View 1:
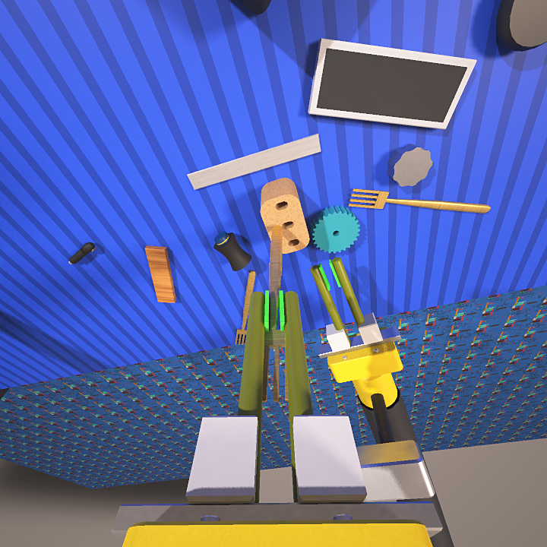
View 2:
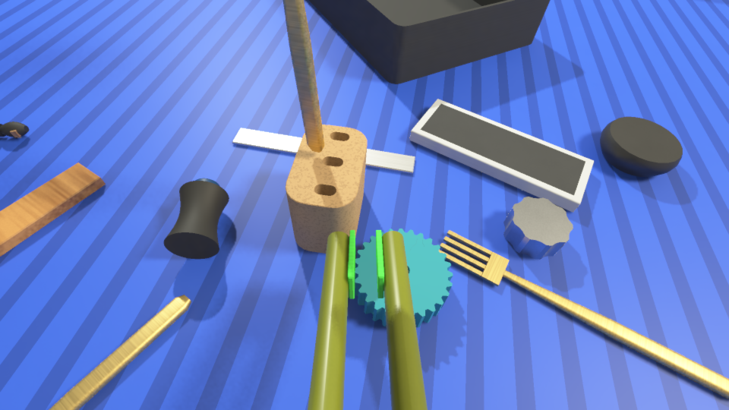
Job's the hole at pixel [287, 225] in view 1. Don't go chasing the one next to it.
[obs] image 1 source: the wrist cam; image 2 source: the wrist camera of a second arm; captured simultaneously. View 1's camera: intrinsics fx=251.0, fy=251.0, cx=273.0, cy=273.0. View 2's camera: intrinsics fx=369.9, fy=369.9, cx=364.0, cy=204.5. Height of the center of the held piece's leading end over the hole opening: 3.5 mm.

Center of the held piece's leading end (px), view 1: (277, 226)
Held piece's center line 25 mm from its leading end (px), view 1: (276, 241)
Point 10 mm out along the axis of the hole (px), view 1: (288, 230)
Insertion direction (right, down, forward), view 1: [-0.02, -0.62, 0.78]
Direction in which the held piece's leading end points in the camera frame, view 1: [0.03, -0.64, 0.77]
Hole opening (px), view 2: (332, 161)
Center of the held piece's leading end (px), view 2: (316, 149)
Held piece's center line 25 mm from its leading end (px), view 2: (310, 111)
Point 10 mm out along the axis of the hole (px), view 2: (332, 147)
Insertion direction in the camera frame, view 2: [-0.05, 0.61, 0.79]
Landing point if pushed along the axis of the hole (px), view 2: (317, 154)
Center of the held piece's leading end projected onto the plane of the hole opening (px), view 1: (277, 225)

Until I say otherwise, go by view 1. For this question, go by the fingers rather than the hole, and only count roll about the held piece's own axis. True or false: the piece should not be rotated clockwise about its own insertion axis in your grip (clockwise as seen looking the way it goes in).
False

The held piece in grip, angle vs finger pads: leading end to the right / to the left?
Right

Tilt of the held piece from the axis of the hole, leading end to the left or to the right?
Right

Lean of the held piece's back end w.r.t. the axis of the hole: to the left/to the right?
Left

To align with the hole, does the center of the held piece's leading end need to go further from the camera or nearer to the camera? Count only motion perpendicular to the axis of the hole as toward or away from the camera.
Further

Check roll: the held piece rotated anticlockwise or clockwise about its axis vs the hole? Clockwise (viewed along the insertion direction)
Clockwise

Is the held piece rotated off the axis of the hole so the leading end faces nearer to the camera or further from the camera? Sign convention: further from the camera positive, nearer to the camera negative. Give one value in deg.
-1
